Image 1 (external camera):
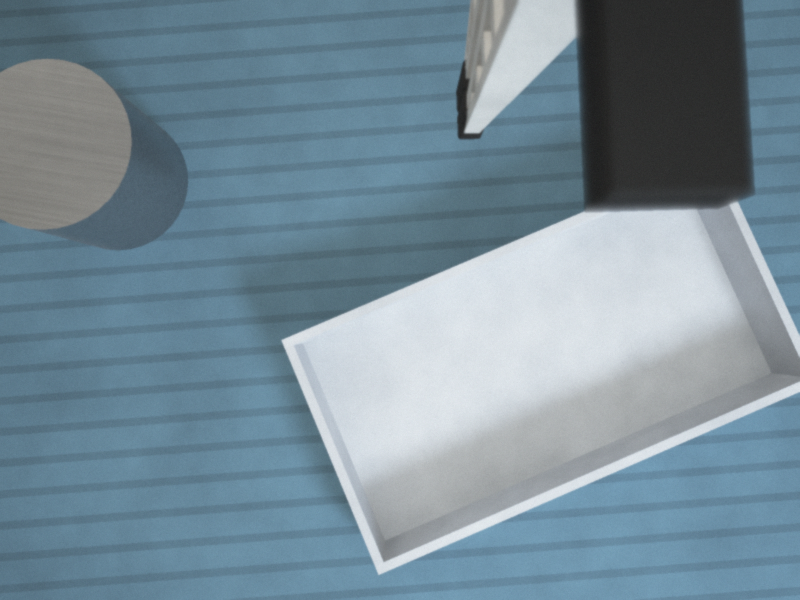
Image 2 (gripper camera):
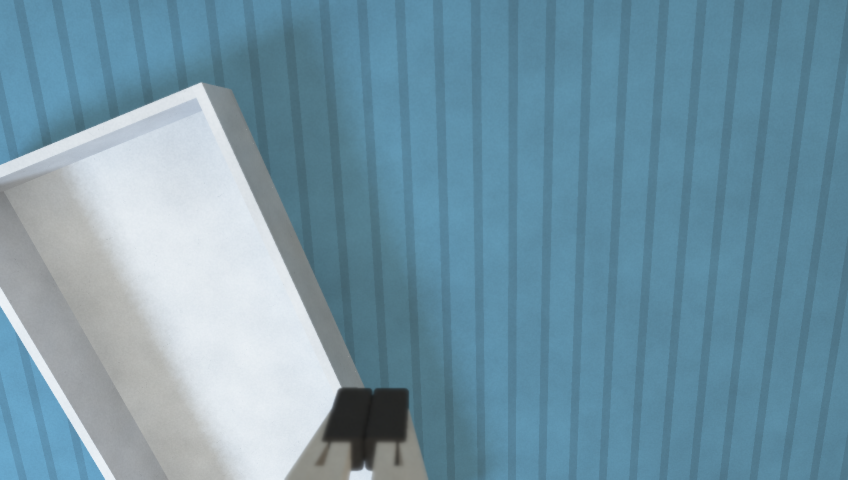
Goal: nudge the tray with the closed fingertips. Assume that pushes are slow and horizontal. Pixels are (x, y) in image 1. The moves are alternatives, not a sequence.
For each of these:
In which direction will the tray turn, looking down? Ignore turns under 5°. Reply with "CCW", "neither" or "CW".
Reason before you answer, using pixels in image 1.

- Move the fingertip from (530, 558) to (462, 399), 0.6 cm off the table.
Center of mass: (539, 358)
Looking along the push, its line passes 4.1 cm left of the center of mass.
Pushing on the left turns it clockwise.
Answer: CW

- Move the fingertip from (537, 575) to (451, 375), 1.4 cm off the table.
Center of mass: (539, 358)
Looking along the push, its line passes 4.2 cm left of the center of mass.
Pushing on the left turns it clockwise.
Answer: CW

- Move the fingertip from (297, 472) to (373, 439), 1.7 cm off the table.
Center of mass: (539, 358)
Looking along the push, its line passes 0.3 cm right of the center of mass.
That leaves almost no lever to turn it.
Answer: neither

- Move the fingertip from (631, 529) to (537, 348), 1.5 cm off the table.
Center of mass: (539, 358)
The line of the push goes through the center of mass.
That leaves almost no lever to turn it.
Answer: neither

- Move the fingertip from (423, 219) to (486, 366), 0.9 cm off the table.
Center of mass: (539, 358)
Looking along the push, its line passes 2.5 cm right of the center of mass.
Pushing on the right turns it counterclockwise.
Answer: CCW

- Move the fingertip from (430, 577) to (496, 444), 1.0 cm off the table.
Center of mass: (539, 358)
Looking along the push, its line passes 0.1 cm left of the center of mass.
The fingertip meets that side 50° from head-on, so it slides along it, and the force ends up left of the center of mass.
That turns it clockwise.
Answer: CW

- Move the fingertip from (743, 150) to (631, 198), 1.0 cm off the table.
Center of mass: (539, 358)
Looking along the push, its line passes 5.3 cm right of the center of mass.
Pushing on the right turns it counterclockwise.
Answer: CCW

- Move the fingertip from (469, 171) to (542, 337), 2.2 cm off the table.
Center of mass: (539, 358)
Looking along the push, its line passes 0.2 cm left of the center of mass.
That leaves almost no lever to turn it.
Answer: neither
